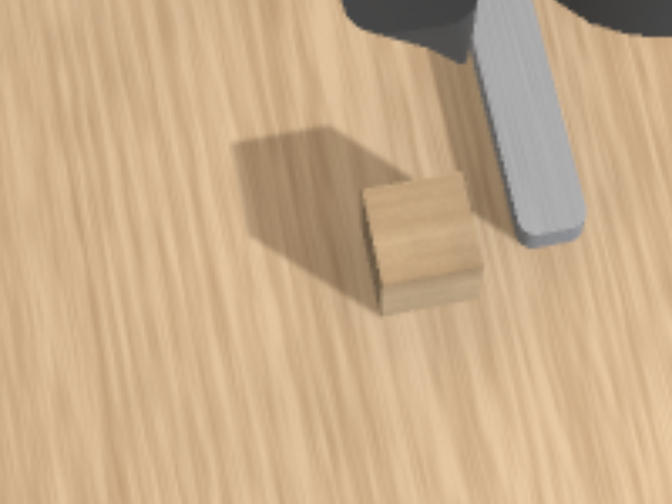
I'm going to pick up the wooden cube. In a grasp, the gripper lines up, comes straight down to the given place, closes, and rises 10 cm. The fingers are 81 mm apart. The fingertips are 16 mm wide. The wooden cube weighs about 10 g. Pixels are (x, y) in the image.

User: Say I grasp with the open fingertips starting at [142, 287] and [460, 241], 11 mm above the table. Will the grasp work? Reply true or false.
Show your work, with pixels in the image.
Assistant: Way in: a finger hits the wooden cube at [469, 246].
Answer: false
